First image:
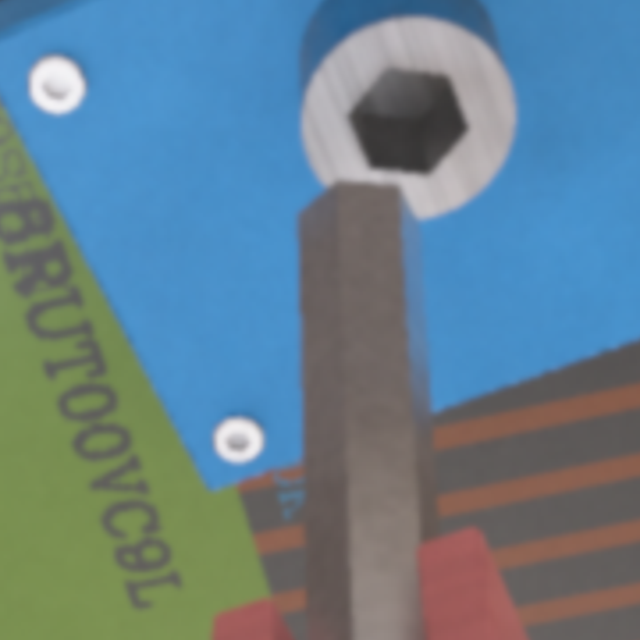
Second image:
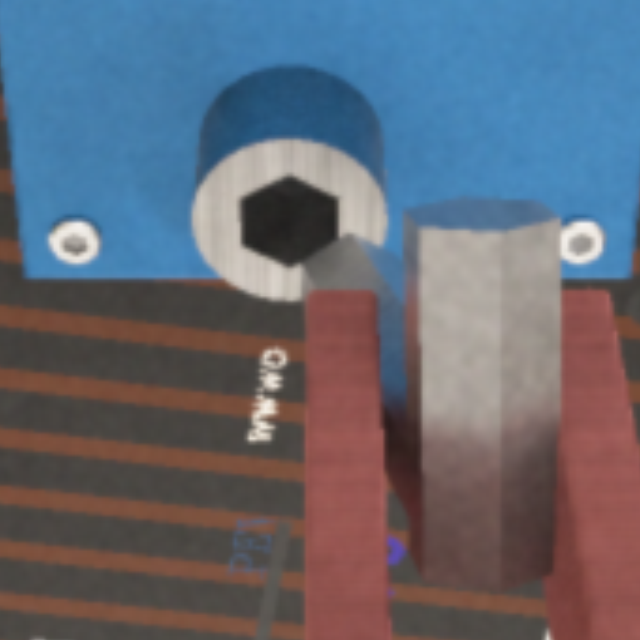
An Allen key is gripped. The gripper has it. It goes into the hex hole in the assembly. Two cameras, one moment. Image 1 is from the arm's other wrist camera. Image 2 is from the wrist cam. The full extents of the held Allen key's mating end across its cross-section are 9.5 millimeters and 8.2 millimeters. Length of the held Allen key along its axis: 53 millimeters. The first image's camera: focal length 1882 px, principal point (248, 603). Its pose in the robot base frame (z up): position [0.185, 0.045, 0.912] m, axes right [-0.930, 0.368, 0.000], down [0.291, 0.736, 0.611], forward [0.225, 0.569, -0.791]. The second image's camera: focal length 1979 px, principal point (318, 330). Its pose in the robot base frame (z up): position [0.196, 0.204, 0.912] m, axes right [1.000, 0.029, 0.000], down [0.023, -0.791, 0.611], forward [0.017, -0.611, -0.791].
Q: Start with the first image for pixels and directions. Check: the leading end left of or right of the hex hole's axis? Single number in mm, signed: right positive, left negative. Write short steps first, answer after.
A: Leading end at (358, 212), hex hole at (408, 122)
Gap along the axis ≈ 10.4 mm
Pushed straight in, it lands at (352, 155)
Its miss has a component of 59.6 px left
Scale that way ≈ 12.55 px/mm
Offset = 59.6 / 12.55 = 4.7 mm
=> -4.7

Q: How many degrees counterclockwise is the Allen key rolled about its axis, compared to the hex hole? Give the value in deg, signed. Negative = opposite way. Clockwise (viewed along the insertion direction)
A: 0

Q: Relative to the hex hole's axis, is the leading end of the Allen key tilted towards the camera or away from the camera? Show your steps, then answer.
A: Leading end at (358, 212)
30 mm back along its center line: (373, 551)
If it were straight, that would be at (380, 423)
The difference has a component of 146.3 px away from the camera
At about 12.51 px/mm, that's 146.3 / 12.51 = 11.7 mm
Its tail end leans asin(11.7 / 30) = 23° that way, so its leading end points towards the camera
=> Towards

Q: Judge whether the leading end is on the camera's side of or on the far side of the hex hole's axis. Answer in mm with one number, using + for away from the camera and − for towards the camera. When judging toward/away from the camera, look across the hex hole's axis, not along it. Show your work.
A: The first image: leading end at (358, 212), hex hole at (408, 122)
The second image: leading end at (349, 285), hex hole at (289, 222)
Let g be the gap along the axis, d the offset away from the first image's camera, and s the offset to the right in the first image
s ≈ -4.8 mm
In the first image it looks 5.9 mm out along the axis: 0.4 g + 0.91 d + 0.03 s = 5.9
In the second image it looks 5.1 mm out along the axis: 0.57 g - 0.8 d - 0.17 s = 5.1
Solving: g = 10.4 mm, d = 2.1 mm
=> 2.1

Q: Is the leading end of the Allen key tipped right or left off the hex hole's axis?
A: Right

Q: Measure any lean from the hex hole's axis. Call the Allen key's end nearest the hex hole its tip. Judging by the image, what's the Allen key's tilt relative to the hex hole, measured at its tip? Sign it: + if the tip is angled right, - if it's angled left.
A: 3°

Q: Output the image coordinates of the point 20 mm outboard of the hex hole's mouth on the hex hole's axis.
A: (427, 237)

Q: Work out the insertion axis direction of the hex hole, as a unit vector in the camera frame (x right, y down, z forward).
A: [0.00, -0.61, 0.79]

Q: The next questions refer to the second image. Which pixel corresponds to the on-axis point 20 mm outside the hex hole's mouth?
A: (286, 366)

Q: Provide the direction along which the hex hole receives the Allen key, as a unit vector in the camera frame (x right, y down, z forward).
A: [0.00, -0.61, 0.79]

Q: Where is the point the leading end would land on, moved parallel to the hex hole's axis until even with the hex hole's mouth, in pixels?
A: (348, 214)

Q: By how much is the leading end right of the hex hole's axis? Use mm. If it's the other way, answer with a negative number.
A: 5.1

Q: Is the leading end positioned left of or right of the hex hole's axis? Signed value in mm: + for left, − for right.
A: -5.1
